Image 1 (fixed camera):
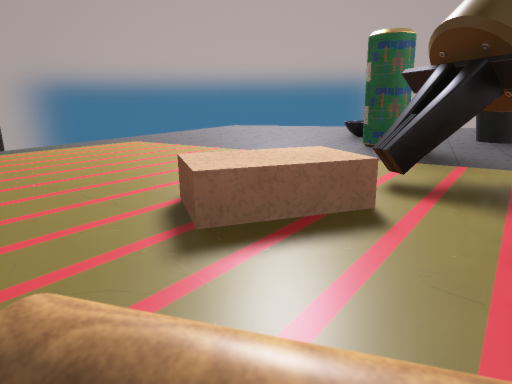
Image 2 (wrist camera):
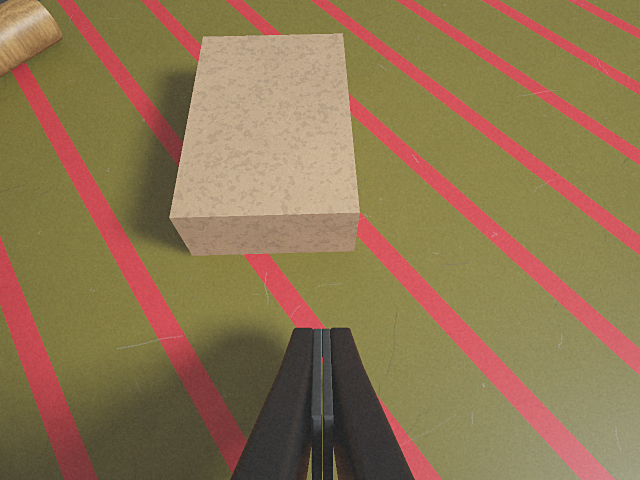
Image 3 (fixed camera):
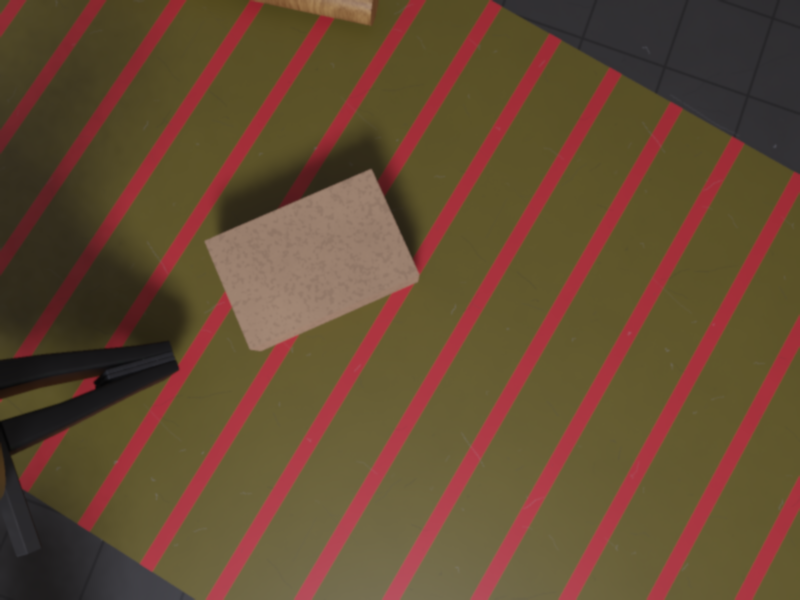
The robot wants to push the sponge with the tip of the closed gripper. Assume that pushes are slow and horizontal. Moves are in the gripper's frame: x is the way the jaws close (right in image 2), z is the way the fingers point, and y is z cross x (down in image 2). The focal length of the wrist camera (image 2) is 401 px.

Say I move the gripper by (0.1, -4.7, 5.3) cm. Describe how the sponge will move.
It slides, and turns counterclockwise by about 10° (seen from above).

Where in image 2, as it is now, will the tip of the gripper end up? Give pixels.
(323, 170)

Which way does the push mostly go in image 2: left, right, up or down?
up

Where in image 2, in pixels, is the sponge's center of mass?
(273, 136)

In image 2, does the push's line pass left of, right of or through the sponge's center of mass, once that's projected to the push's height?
Right of it

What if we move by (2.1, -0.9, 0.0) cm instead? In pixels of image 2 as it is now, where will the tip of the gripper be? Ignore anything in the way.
(397, 335)
